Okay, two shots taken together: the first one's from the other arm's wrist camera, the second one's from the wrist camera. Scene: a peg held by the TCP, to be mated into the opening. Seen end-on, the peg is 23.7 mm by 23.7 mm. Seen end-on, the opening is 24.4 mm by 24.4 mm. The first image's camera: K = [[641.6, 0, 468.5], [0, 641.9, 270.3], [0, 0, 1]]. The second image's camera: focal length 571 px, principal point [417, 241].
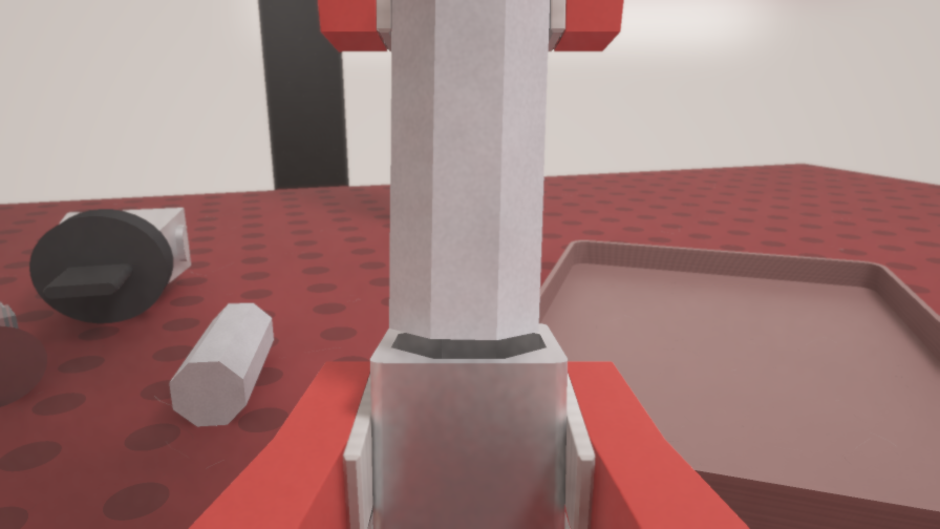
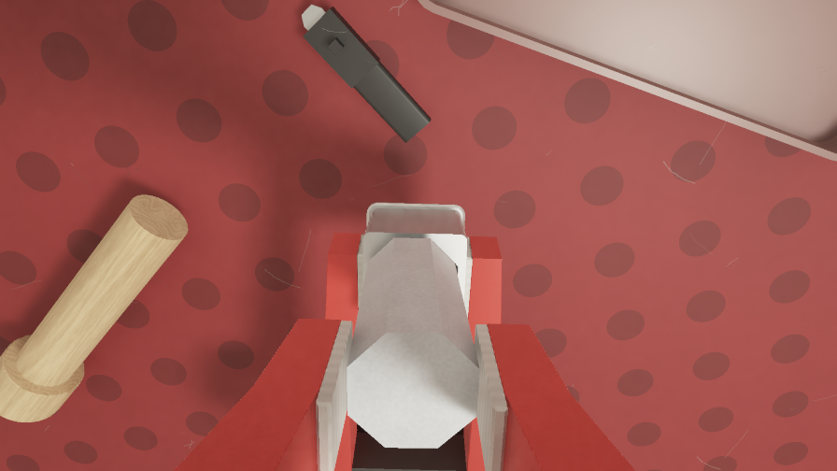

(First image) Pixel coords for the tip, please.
[464, 323]
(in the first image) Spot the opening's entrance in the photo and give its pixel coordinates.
[469, 340]
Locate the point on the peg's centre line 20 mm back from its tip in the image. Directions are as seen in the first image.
[466, 202]
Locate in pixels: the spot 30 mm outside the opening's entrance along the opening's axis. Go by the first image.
[469, 154]
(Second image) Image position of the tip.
[411, 279]
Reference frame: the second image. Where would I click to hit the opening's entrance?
[414, 282]
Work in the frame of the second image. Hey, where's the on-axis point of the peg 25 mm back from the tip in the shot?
[411, 317]
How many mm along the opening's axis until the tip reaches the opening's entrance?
2.4 mm
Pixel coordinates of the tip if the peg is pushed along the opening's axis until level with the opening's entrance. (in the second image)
[411, 276]
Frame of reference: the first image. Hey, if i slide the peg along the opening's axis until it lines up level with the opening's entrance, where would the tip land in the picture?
[464, 338]
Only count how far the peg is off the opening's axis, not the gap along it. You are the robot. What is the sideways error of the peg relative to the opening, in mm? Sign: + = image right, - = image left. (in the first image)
-0.8 mm
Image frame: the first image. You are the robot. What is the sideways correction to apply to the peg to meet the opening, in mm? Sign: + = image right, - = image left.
+0.8 mm
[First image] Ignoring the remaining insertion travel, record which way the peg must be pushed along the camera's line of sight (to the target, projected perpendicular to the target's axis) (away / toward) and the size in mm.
Toward, 1.8 mm
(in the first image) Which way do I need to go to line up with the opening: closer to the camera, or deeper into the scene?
Closer to the camera.
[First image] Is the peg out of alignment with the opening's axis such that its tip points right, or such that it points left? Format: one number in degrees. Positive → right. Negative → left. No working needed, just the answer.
-1
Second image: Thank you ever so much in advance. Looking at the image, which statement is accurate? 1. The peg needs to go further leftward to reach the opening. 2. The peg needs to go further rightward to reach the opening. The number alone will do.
2
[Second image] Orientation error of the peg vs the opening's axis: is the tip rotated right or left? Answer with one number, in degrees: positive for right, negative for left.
-1
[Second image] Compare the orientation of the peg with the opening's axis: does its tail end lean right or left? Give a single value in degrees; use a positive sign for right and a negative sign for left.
1
